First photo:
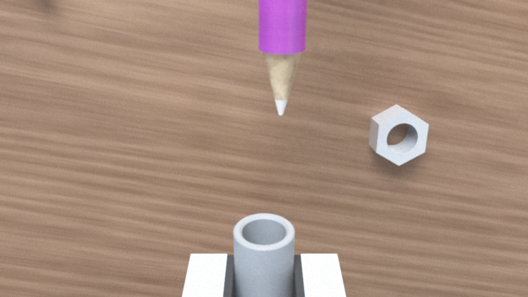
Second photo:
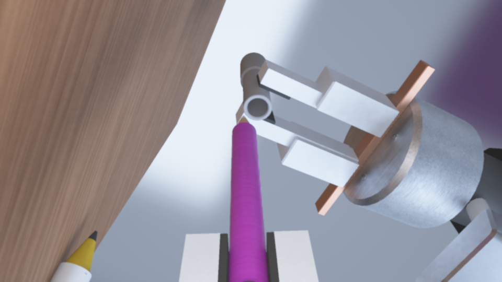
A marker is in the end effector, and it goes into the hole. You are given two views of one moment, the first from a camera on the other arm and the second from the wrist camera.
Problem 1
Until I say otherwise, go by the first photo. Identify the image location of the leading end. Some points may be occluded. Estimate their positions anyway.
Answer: (280, 114)
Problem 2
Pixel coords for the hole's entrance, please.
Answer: (263, 229)
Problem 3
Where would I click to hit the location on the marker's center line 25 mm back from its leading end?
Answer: (282, 17)
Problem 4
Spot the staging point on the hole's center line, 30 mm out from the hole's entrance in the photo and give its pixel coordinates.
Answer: (263, 126)
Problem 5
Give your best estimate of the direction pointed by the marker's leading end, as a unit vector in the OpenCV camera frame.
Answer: [0.00, 0.90, 0.43]
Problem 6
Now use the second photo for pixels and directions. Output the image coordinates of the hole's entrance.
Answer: (257, 108)
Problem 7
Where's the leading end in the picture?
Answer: (243, 116)
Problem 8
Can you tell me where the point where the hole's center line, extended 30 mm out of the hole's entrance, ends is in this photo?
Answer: (260, 133)
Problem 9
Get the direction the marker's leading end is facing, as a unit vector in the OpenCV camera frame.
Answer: [-0.03, -0.50, 0.87]
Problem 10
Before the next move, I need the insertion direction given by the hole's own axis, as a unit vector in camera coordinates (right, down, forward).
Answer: [-0.03, -0.50, 0.87]
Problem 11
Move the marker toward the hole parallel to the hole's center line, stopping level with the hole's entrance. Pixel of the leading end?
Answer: (243, 93)
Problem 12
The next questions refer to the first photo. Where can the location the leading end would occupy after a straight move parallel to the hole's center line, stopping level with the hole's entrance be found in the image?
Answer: (279, 206)
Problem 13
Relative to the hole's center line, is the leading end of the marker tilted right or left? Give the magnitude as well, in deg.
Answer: 0°
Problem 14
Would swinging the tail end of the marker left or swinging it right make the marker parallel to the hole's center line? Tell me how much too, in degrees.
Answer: 0°
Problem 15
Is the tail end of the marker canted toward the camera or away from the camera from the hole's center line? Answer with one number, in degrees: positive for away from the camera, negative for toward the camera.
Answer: 0
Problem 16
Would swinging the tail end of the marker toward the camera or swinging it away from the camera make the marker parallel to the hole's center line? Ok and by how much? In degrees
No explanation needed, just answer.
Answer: 0°
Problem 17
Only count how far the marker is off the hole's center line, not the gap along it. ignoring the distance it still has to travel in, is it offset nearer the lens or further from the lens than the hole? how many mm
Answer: further from the lens, 12 mm
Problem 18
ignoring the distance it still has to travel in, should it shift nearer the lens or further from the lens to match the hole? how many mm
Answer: nearer the lens, 12 mm
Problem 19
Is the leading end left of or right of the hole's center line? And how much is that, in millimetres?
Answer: Right, 4 mm
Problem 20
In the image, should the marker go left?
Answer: Yes
